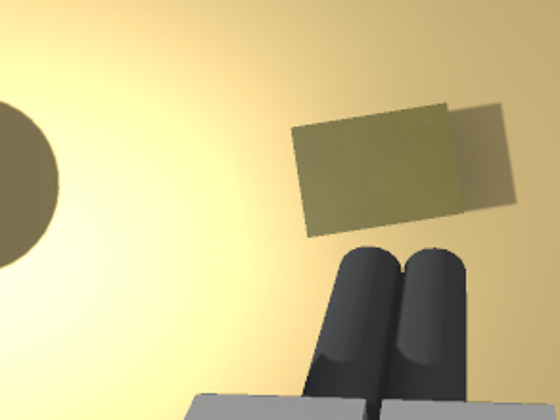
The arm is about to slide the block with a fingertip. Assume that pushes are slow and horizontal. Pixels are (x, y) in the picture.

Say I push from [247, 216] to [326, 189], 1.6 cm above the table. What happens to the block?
It slides along with almost no turn.
